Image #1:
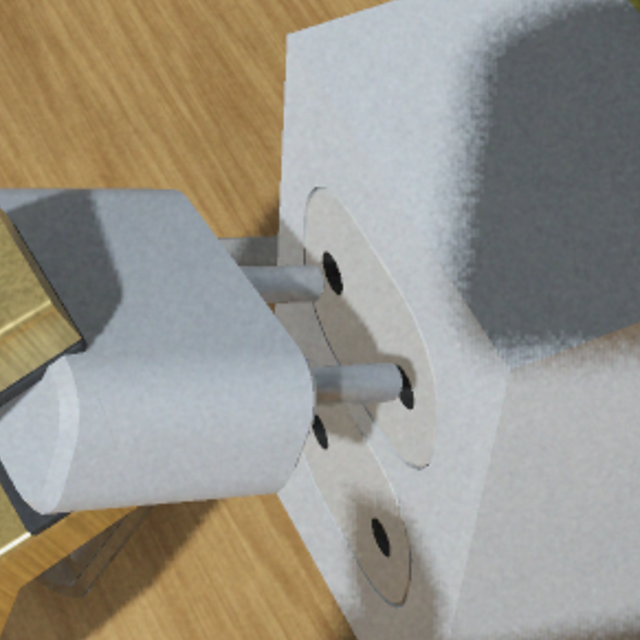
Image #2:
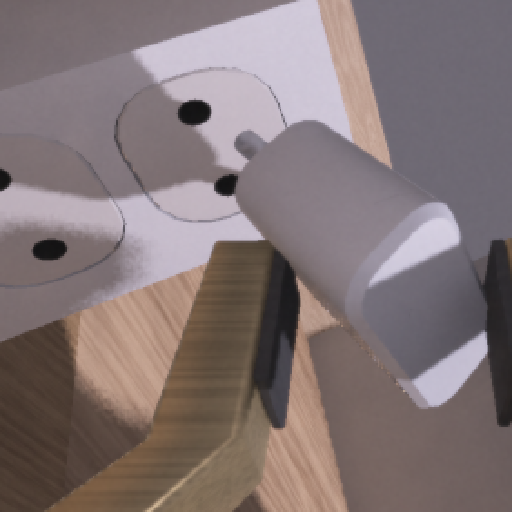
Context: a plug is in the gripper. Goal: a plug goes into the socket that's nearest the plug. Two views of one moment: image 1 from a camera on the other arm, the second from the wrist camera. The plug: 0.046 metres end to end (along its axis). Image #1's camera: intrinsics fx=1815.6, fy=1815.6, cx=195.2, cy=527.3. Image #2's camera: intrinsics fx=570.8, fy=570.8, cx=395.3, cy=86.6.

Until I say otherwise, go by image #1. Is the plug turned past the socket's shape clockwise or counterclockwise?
counterclockwise
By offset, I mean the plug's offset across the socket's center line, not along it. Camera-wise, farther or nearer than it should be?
Nearer
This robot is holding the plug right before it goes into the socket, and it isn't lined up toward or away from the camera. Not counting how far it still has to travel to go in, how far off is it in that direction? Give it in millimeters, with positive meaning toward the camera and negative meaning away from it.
+10 mm
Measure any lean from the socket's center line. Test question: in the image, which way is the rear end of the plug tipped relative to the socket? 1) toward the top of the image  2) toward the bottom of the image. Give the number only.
1
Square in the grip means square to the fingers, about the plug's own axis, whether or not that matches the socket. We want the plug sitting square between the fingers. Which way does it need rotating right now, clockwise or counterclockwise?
It needs rotating clockwise, by 23°.
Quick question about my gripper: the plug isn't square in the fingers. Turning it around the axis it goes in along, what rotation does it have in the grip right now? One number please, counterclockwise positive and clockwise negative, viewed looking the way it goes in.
23°
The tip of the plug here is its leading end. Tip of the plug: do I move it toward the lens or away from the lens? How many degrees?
Toward the lens, 17°
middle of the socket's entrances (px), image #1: (367, 329)
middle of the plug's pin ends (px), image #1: (353, 331)
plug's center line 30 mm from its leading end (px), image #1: (120, 340)
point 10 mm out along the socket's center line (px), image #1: (292, 356)
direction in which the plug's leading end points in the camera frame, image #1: [0.87, -0.08, 0.48]
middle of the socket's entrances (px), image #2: (212, 151)
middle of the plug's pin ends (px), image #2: (268, 172)
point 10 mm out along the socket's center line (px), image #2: (218, 187)
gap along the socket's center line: 5 mm
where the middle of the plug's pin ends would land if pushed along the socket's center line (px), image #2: (263, 156)
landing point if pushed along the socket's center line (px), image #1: (392, 317)
